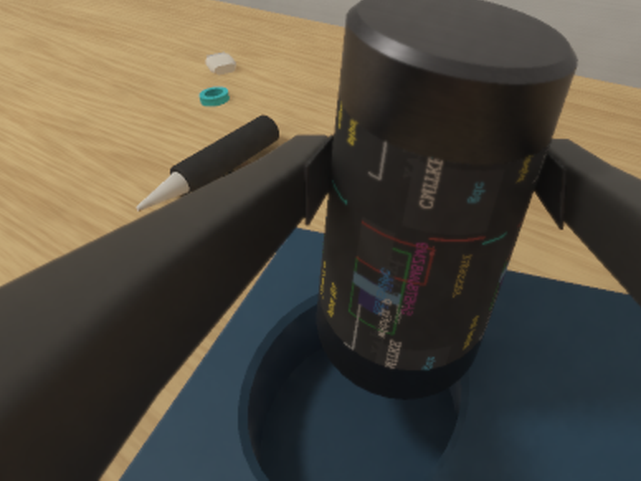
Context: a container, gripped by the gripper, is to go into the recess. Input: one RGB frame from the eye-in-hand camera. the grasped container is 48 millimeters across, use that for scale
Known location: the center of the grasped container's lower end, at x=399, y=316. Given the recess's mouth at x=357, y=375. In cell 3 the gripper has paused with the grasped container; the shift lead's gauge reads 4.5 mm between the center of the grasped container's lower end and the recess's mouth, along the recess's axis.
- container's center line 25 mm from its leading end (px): x=413, y=254
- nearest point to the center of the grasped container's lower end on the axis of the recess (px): x=356, y=365
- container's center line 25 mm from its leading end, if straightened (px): x=398, y=254
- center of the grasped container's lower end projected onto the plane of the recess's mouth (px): x=399, y=326

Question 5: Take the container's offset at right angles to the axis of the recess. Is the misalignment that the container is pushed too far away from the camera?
Yes
